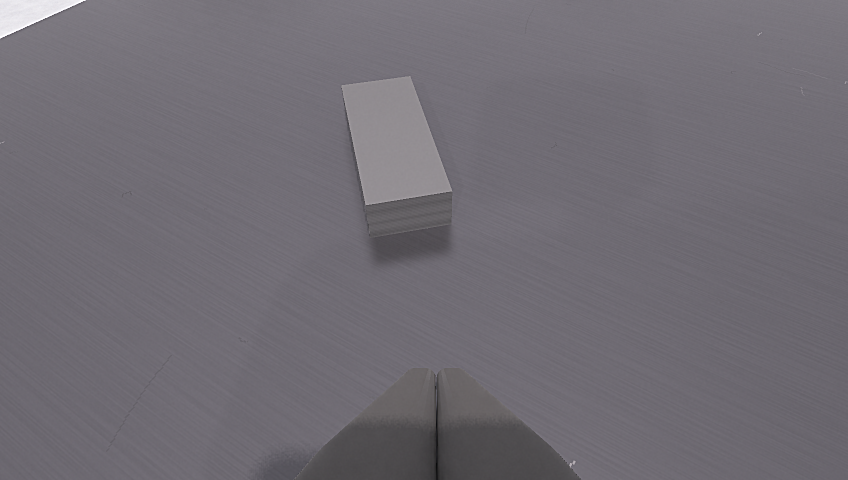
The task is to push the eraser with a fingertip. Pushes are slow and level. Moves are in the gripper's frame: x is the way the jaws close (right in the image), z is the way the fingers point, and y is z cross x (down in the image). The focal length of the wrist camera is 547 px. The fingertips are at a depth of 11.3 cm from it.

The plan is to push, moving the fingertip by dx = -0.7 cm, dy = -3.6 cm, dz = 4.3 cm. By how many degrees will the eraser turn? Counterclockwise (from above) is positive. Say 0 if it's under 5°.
0

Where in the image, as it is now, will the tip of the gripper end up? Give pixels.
(410, 200)
